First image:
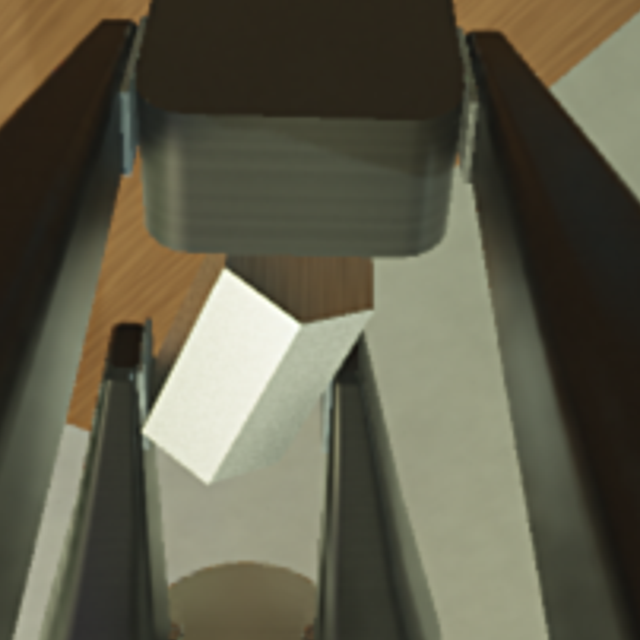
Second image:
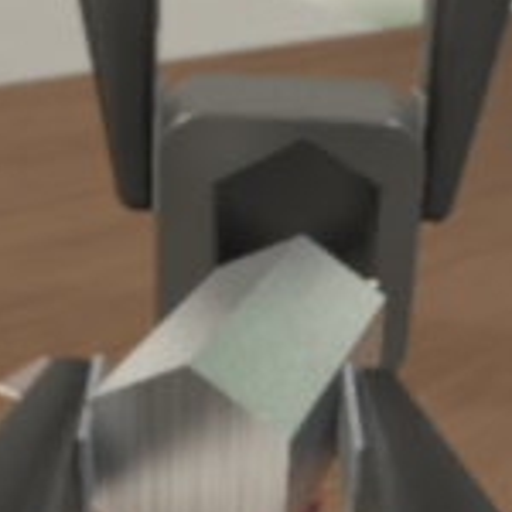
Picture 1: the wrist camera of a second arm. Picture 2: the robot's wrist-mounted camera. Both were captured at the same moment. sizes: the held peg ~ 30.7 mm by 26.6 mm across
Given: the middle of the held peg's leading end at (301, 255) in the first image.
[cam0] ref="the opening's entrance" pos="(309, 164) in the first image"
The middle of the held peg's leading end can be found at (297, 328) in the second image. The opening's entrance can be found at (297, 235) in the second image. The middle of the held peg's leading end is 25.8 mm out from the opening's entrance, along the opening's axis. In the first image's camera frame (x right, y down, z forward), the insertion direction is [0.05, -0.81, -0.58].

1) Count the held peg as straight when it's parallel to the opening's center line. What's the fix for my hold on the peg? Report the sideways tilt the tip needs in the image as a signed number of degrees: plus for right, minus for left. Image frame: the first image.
-19.6°
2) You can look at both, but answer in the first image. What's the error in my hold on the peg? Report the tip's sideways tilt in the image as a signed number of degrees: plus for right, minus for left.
19.6°
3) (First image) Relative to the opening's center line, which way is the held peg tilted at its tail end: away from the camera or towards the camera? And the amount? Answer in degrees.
0.9° away
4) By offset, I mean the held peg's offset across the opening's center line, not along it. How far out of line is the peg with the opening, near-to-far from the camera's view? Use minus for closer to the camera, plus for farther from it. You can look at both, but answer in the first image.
+5.7 mm
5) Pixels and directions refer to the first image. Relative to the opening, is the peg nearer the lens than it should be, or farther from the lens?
Farther
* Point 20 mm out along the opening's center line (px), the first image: (305, 255)
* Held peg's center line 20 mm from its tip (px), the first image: (261, 327)
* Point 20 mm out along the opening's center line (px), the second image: (302, 279)
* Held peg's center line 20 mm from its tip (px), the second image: (254, 384)
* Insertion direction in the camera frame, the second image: [-0.04, -0.44, 0.89]
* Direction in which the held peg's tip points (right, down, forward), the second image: [0.30, -0.42, 0.85]
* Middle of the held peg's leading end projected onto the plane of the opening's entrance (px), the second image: (292, 266)
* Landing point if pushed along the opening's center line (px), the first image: (305, 140)
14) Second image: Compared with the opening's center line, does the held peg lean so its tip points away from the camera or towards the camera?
Away
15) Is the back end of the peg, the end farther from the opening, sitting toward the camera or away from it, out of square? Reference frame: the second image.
Toward the camera
